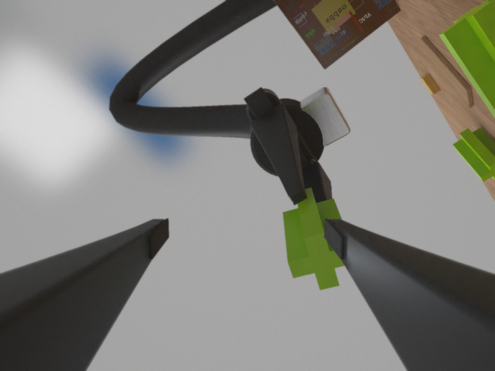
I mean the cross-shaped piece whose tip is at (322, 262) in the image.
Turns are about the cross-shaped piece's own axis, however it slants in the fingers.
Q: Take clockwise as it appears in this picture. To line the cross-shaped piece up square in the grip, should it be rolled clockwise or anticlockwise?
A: Anticlockwise
